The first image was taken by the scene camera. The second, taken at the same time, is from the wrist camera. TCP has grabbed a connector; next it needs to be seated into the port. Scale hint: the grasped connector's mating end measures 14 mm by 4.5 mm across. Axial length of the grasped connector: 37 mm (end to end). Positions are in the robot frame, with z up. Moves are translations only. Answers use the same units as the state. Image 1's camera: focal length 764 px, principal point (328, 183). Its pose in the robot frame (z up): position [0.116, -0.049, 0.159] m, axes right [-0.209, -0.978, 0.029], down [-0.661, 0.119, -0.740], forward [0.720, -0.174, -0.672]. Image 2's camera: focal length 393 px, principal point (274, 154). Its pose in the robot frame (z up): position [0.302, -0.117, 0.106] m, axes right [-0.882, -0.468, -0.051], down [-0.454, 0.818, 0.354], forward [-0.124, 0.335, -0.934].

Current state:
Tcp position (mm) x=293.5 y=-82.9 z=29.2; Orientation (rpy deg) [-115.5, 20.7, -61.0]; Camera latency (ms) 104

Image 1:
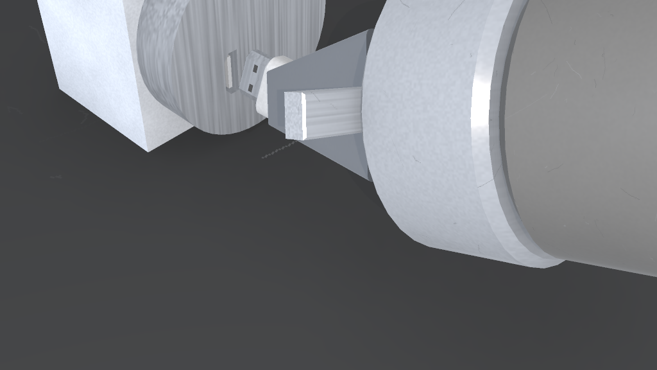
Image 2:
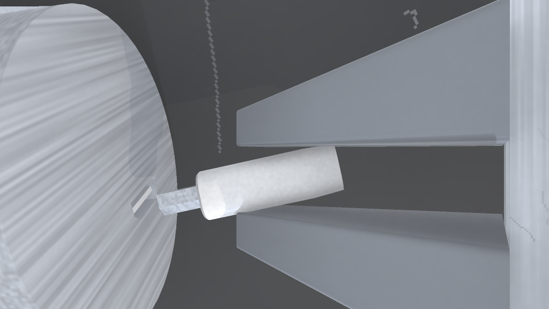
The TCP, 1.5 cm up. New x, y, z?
x=293.5 y=-82.9 z=44.2
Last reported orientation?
[-115.5, 20.7, -61.0]
